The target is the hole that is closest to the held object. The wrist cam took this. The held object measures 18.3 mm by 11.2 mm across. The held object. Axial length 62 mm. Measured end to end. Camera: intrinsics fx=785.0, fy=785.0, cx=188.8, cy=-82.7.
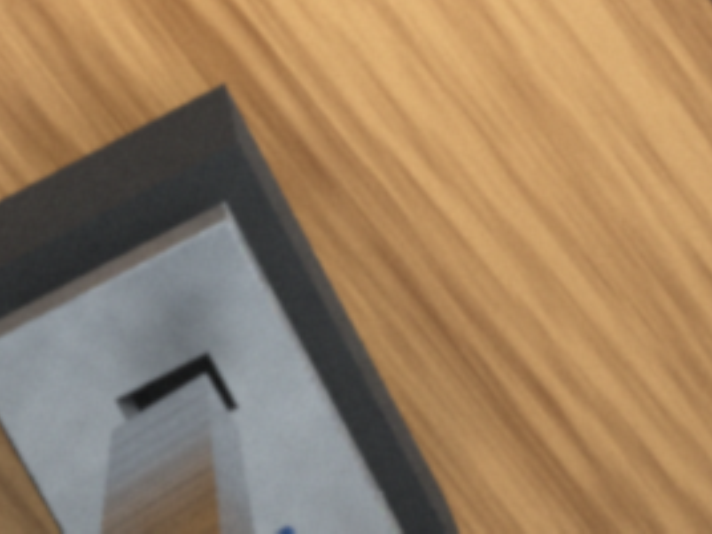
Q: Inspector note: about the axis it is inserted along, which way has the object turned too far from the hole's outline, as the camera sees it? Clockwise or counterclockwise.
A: counterclockwise
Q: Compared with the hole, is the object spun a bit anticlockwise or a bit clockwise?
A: anticlockwise
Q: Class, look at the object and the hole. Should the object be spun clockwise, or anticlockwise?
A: clockwise
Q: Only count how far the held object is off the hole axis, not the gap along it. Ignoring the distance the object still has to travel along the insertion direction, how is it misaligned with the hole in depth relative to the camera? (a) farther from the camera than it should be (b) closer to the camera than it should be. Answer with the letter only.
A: b
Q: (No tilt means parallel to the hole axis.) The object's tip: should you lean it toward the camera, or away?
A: toward
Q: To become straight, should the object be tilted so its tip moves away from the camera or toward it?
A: It should be tilted so its tip moves toward the camera.
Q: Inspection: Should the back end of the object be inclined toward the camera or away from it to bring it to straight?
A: The back end should be inclined 4.6° away from the camera.
